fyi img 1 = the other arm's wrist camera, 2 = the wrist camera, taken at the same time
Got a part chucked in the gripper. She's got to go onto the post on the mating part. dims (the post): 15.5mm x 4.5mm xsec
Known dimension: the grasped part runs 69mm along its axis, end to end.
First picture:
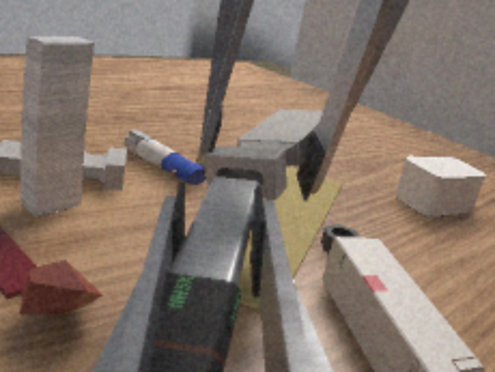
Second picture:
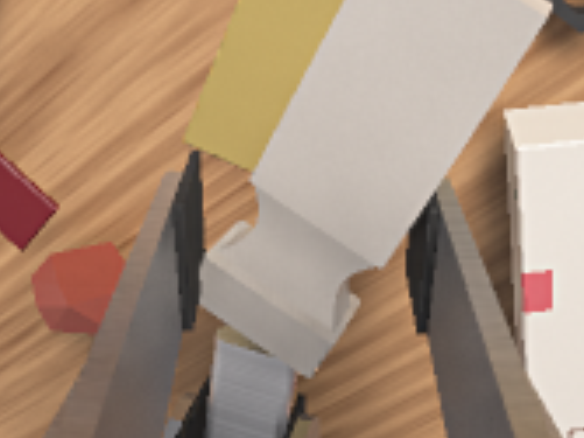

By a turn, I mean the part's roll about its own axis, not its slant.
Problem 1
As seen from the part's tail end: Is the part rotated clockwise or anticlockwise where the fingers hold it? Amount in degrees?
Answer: Clockwise, 24°
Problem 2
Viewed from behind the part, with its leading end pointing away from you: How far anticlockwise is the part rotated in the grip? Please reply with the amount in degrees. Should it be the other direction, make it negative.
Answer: -24
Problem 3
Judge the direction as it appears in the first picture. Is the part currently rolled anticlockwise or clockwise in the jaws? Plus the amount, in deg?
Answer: Anticlockwise, 24°
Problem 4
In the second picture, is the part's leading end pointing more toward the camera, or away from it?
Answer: Away
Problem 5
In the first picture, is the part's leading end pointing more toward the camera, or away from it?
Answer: Toward
